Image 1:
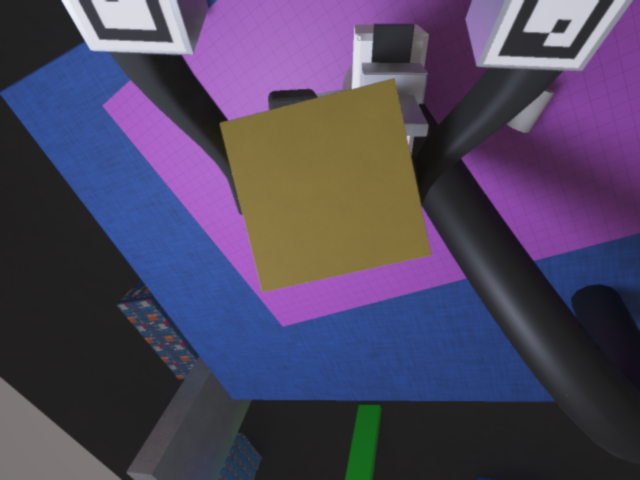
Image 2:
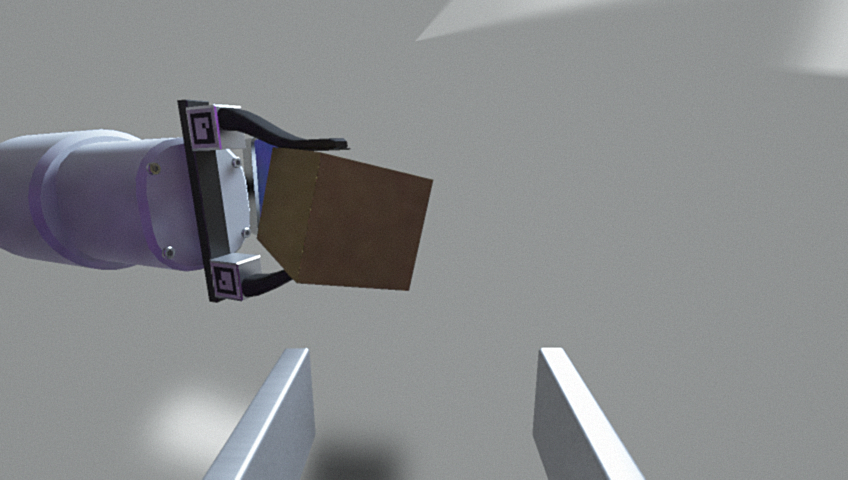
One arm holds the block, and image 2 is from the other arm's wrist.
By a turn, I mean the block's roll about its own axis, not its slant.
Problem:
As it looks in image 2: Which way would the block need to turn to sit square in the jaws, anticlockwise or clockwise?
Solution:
Anticlockwise
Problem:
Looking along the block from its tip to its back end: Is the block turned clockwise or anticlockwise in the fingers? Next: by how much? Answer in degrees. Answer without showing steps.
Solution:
Clockwise, 16 degrees
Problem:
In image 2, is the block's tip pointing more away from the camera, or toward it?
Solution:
Toward
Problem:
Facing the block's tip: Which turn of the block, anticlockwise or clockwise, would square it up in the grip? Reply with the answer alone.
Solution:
Anticlockwise
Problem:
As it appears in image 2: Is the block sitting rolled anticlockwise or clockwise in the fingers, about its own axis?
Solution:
Clockwise
